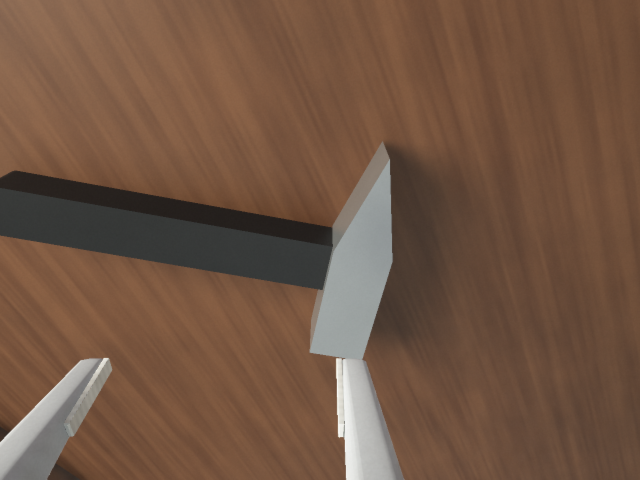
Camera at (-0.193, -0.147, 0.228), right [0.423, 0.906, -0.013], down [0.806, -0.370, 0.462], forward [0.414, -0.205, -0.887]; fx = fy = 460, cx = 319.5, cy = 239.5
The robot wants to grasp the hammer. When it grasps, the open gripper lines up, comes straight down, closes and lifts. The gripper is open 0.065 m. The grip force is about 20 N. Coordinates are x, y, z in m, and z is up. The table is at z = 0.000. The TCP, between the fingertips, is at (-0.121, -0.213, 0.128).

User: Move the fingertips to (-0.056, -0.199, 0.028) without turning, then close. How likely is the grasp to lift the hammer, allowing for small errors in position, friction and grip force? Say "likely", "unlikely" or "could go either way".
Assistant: could go either way

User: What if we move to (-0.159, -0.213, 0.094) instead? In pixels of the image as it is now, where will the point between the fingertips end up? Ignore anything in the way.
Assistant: (184, 207)

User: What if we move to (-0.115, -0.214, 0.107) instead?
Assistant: (242, 332)
